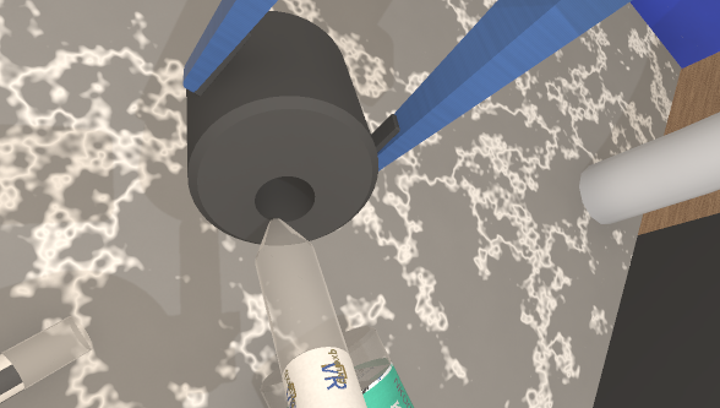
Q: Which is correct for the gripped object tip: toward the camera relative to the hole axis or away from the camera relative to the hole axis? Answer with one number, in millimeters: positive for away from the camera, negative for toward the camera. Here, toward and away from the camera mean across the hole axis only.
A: 5
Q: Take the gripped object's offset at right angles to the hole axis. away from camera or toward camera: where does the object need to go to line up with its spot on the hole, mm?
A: toward camera, 5 mm
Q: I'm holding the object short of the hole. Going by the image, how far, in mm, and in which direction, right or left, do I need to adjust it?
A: 4 mm, right
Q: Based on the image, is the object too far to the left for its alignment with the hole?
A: Yes
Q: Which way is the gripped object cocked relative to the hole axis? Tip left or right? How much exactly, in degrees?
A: Left, 5 deg
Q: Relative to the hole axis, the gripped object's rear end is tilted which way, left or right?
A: Right
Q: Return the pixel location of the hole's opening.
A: [285, 199]
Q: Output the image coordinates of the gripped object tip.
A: [275, 223]
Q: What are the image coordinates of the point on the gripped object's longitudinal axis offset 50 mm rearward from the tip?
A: [314, 360]
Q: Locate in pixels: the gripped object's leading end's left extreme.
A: [268, 225]
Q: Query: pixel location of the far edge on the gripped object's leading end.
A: [276, 228]
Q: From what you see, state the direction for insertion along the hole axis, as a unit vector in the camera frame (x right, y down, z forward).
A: [-0.29, -0.63, 0.72]
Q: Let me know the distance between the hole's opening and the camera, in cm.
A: 20.5 cm
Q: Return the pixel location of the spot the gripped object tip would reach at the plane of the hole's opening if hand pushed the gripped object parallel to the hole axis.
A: [274, 214]
